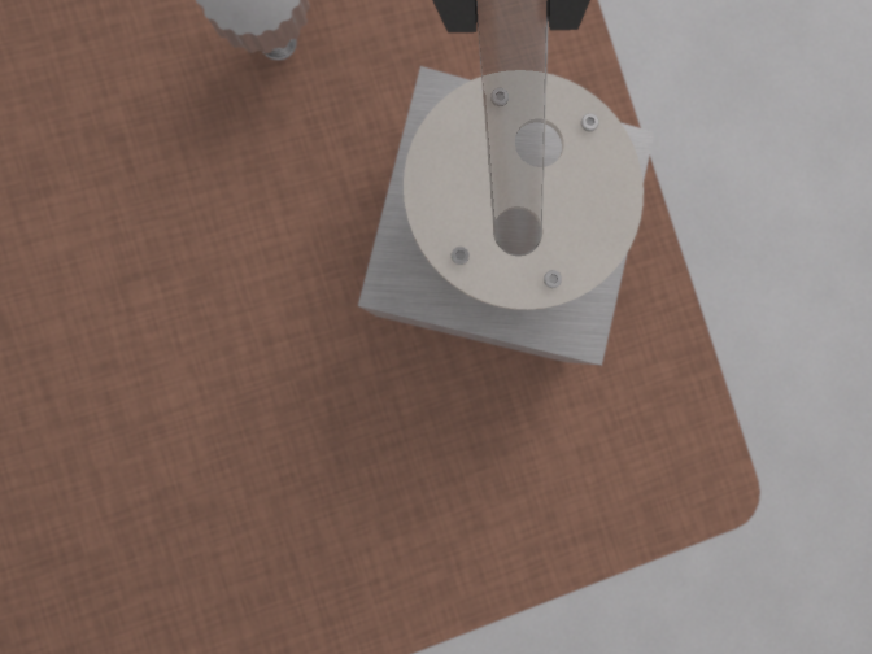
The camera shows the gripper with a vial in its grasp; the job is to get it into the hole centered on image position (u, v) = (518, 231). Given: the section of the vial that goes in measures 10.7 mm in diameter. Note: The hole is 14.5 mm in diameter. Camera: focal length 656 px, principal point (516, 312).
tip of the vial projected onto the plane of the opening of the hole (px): (499, 263)
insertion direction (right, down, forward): [-0.12, 0.06, 0.99]
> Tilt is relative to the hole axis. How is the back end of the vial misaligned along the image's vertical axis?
Tilted up
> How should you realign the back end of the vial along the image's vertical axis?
Tilt it down
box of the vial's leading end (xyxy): [496, 218, 539, 253]
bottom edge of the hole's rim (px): (518, 256)
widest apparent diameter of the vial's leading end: 44 px
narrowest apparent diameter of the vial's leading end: 35 px
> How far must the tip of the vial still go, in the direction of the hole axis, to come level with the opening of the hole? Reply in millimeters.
Can't tell exactly when looking along the axis: about 40 to 60 mm. A look from the side would help.
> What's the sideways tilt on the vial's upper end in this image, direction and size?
Left, 7°
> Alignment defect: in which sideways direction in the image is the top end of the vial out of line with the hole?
Left
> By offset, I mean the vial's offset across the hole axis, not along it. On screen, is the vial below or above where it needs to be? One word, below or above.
below
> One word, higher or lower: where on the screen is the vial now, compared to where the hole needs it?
lower
